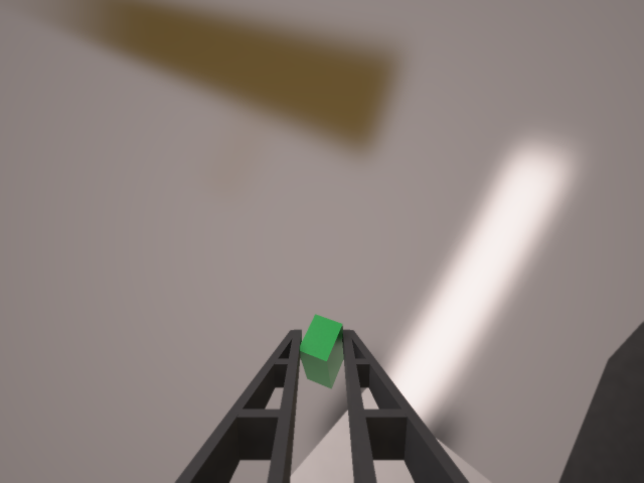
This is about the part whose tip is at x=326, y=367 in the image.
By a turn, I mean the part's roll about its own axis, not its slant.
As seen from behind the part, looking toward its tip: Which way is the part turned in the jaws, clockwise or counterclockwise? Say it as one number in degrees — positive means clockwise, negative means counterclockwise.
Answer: 23

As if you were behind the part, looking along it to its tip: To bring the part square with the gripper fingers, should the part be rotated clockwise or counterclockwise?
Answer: counterclockwise

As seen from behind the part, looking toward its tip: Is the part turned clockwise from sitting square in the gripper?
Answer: yes

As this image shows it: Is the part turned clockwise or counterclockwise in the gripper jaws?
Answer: clockwise
